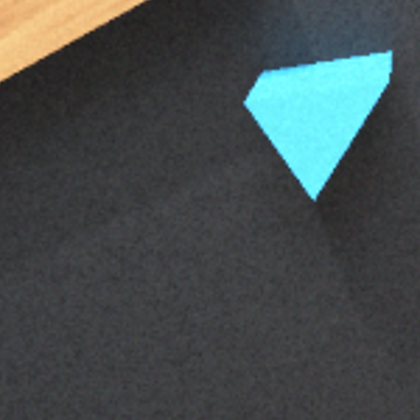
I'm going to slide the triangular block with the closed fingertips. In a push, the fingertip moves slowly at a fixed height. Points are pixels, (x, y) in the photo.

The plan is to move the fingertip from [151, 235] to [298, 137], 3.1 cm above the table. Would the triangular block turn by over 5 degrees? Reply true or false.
false
